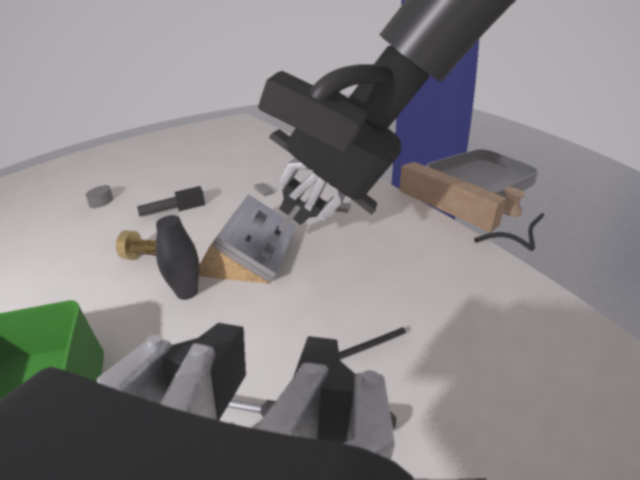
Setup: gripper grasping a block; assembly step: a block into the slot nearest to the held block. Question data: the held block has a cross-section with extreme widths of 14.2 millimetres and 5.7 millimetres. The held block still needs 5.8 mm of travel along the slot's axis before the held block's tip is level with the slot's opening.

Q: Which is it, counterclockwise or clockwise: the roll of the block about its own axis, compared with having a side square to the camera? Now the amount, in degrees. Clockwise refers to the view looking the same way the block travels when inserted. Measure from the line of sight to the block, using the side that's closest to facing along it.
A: Can't tell exactly from this view: somewhere between 22 degrees clockwise and 7 degrees counterclockwise. A closer look or another angle would help.
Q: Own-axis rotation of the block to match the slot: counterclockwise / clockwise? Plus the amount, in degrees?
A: Can't tell exactly from this view: probably between 13 degrees clockwise and 17 degrees counterclockwise. I'd look again from closer, or from another side.
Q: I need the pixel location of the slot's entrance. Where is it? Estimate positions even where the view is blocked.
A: (278,230)
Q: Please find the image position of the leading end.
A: (282,227)
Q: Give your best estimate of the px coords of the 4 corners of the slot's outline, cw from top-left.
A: (277,225), (282,228), (279,236), (273,232)
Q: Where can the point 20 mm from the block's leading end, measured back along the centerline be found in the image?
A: (293,213)
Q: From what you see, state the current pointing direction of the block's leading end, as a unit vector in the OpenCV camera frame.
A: [-0.55, 0.66, 0.51]
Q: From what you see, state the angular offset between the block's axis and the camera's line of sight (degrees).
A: 57
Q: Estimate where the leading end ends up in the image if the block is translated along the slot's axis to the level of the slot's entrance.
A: (279,231)
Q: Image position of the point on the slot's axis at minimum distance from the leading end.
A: (281,226)
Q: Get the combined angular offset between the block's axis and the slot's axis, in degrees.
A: 0
